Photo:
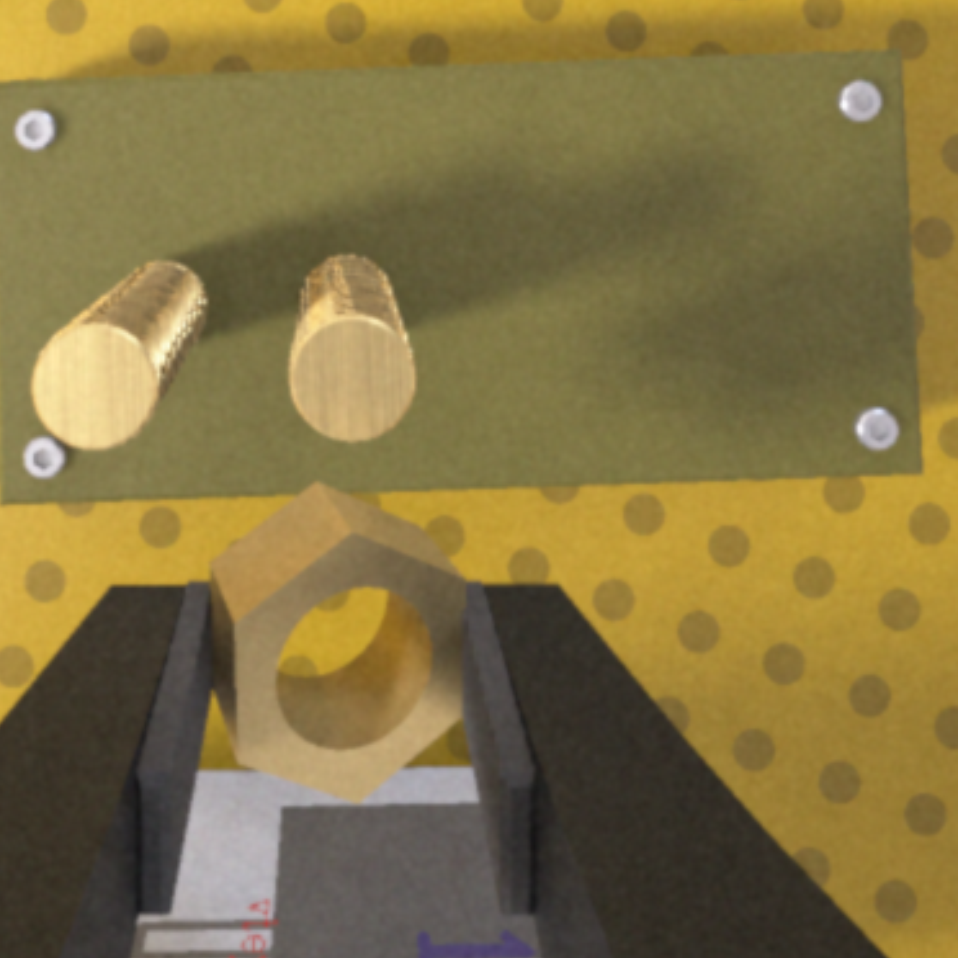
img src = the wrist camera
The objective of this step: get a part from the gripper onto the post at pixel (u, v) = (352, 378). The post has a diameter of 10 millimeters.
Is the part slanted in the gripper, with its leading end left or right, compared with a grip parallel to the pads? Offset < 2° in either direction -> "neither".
left

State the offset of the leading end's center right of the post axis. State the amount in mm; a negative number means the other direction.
-2.7

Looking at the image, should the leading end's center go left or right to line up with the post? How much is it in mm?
2.7 mm right

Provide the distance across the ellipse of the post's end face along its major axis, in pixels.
127

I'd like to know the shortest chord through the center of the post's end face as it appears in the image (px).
125

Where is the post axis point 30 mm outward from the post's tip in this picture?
(363,530)

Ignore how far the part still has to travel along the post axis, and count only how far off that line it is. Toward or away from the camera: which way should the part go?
Toward the camera

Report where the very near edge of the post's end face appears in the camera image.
(352,315)

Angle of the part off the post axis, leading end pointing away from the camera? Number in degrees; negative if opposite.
-5

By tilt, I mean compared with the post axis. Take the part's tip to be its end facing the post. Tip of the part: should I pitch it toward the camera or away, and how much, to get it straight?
Away, 5°

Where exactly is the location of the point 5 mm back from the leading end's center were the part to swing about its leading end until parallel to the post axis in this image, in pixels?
(317,636)

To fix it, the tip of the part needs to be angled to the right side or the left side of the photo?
It needs to be angled to the right side.

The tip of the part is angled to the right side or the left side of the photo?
It is angled to the left side.

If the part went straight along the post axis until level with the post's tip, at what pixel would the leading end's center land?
(318,586)

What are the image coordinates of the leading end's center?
(318,603)
